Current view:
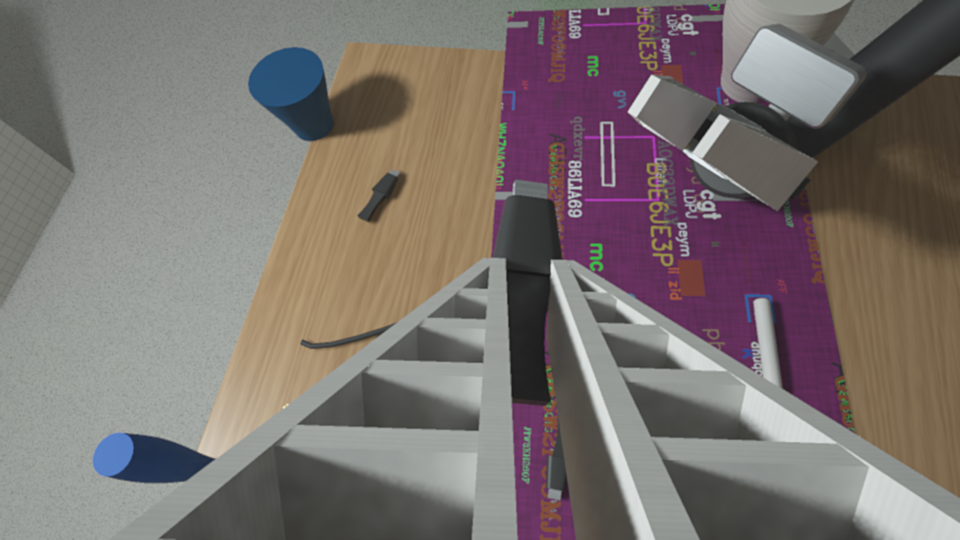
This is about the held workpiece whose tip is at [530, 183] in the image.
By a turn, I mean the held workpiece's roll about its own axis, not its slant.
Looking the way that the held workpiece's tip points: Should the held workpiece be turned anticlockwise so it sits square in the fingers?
yes

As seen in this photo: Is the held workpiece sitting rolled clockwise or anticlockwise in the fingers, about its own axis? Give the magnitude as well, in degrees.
9° clockwise

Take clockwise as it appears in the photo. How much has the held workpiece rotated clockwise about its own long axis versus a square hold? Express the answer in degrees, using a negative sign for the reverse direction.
9

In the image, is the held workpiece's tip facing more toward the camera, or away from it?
away
